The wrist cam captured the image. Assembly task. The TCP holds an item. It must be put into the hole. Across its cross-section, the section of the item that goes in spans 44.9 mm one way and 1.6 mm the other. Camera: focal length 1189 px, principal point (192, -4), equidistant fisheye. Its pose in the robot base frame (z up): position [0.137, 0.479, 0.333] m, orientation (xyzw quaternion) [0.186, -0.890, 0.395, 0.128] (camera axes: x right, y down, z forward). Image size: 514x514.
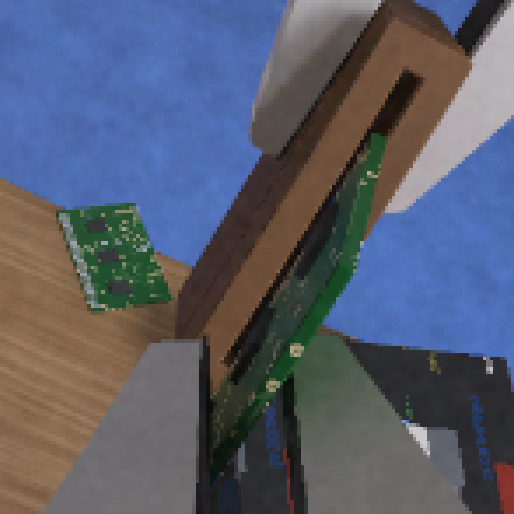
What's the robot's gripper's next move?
Tilt the item's tail end 11° to the right and 3° away from the viewer, pivoting on its leading end. Move the item 5 mm to the right and 1 mm toward the viewer. Then slide it straight in.
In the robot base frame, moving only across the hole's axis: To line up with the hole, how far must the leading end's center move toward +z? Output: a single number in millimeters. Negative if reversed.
4
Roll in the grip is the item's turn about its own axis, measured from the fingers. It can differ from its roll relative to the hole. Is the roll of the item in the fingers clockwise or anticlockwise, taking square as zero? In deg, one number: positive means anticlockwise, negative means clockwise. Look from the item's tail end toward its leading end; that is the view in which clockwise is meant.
-30
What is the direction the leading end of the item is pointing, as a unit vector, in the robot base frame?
[-0.19, -0.89, -0.41]
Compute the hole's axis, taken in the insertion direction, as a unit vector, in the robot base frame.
[0.00, -0.88, -0.48]
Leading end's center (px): (283, 294)
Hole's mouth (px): (317, 229)
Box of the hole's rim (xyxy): [220, 70, 421, 372]
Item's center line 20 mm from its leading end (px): (251, 379)
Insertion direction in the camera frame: [0.02, -0.22, 0.97]
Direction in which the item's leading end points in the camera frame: [0.23, -0.20, 0.95]
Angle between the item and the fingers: 12°
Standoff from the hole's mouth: 13 mm
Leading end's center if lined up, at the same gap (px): (326, 278)
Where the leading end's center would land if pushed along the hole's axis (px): (277, 245)
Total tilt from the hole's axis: 12°
